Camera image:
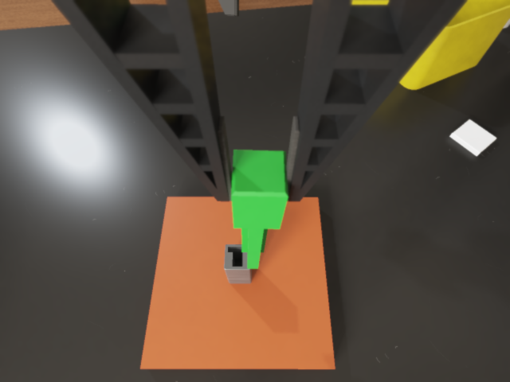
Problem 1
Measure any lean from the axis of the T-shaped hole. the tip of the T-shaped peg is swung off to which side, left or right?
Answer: left
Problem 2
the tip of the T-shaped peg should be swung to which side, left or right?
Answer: right
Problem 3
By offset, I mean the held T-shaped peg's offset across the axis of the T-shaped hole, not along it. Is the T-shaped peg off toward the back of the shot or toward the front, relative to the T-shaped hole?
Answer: Toward the front
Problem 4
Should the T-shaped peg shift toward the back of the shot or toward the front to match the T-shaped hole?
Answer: Toward the back
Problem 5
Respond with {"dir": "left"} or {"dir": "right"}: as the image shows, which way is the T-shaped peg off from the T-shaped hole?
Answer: {"dir": "right"}
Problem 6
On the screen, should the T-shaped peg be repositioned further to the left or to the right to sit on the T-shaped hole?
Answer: It should be repositioned further to the left.
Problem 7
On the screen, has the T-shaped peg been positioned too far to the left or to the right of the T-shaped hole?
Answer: It has been positioned too far to the right.
